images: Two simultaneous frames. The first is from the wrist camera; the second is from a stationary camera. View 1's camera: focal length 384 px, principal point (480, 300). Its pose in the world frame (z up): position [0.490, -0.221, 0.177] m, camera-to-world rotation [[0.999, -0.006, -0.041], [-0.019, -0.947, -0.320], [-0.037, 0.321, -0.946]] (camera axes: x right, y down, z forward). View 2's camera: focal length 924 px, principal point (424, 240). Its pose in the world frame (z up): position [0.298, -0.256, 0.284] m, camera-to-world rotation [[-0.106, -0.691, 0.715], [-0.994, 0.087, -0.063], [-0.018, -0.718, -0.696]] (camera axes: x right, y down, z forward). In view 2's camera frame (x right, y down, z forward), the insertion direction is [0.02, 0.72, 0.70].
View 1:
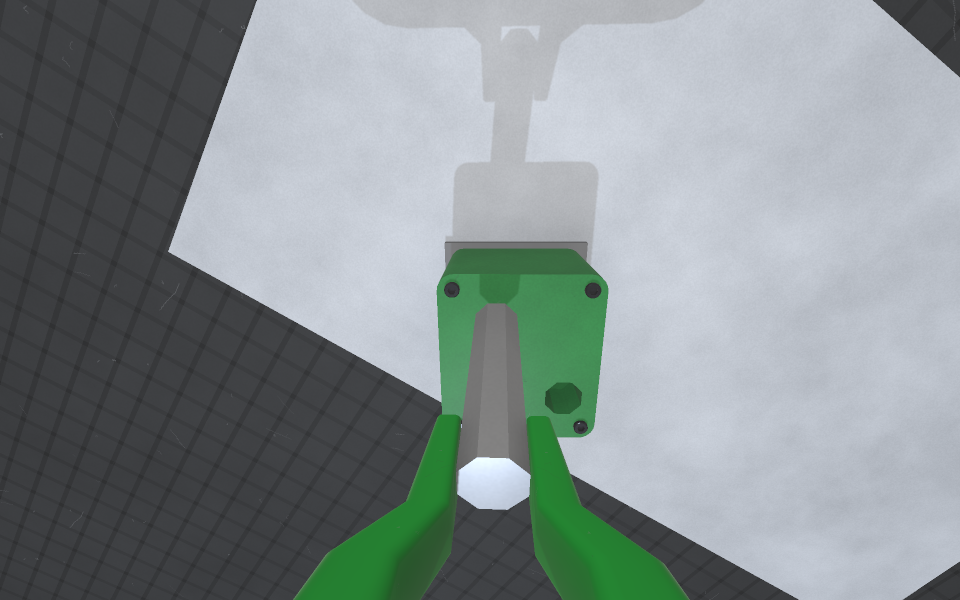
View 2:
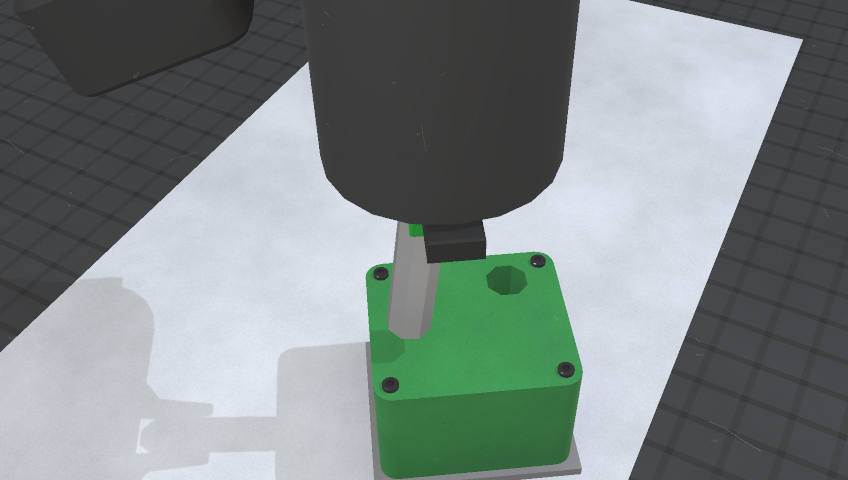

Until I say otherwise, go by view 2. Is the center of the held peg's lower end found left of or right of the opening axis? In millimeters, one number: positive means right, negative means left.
-32.4
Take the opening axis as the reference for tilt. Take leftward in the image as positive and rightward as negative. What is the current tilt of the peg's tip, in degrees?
7°
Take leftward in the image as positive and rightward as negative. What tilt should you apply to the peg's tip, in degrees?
-7°
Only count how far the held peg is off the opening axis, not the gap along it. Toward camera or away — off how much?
30.4 mm toward the camera.
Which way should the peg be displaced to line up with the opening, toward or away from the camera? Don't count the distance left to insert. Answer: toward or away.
away
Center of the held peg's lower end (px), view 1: (496, 321)
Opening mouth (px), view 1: (563, 398)
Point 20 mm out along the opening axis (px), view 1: (573, 432)
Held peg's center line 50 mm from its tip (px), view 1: (493, 437)
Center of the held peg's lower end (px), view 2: (408, 322)
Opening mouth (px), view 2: (506, 280)
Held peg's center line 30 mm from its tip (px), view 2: (417, 256)
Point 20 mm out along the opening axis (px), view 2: (509, 238)
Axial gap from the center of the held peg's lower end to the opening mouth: 11.8 mm
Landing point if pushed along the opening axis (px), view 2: (409, 346)
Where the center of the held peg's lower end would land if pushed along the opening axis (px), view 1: (496, 309)
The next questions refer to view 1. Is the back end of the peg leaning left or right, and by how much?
Left, 2°
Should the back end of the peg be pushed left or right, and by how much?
Right, 2°
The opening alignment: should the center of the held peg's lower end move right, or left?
Right
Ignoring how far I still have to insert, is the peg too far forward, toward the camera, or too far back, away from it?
It's too far forward.
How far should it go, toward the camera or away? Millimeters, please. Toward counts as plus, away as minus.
-40.6 mm
